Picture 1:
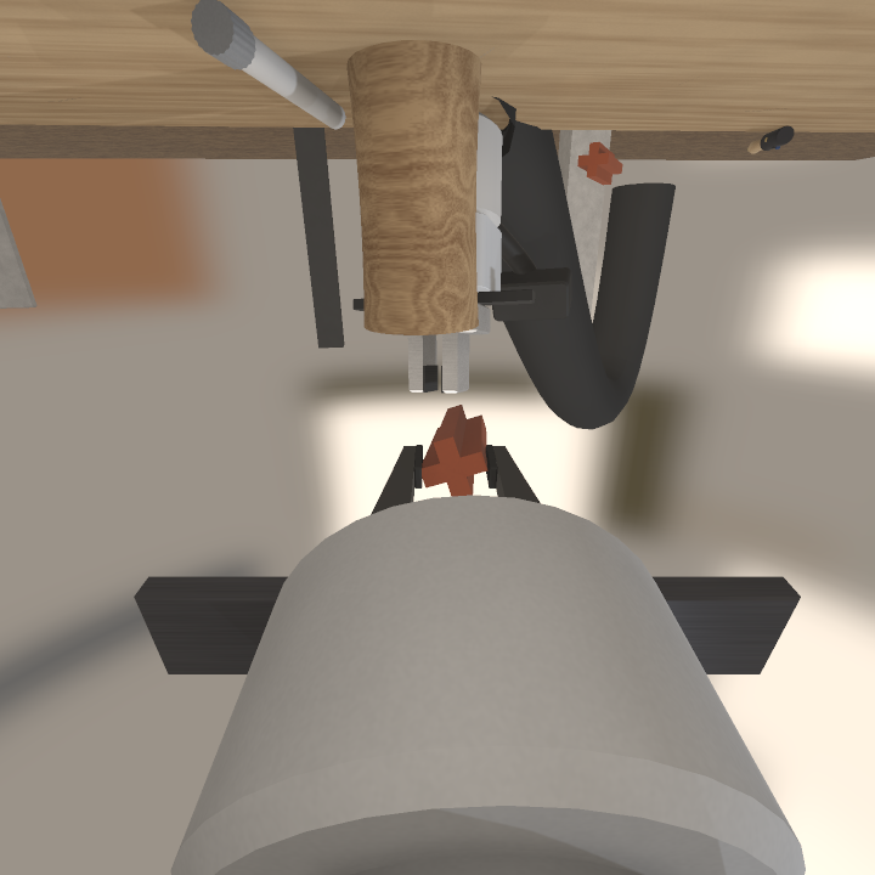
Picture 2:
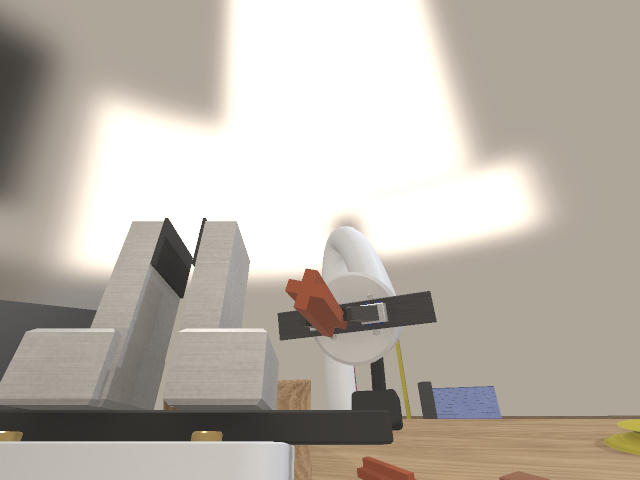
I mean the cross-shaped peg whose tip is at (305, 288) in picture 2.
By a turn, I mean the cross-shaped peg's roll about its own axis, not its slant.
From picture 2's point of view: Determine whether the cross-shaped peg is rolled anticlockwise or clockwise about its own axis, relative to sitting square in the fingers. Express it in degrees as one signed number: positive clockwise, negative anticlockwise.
18
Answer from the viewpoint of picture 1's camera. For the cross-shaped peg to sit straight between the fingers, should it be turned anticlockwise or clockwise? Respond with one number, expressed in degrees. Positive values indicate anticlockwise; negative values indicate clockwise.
-18
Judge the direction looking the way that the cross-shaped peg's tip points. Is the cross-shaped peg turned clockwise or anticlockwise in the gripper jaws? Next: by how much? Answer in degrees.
anticlockwise, 18°
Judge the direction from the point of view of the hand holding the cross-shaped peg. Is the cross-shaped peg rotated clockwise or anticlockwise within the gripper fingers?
anticlockwise
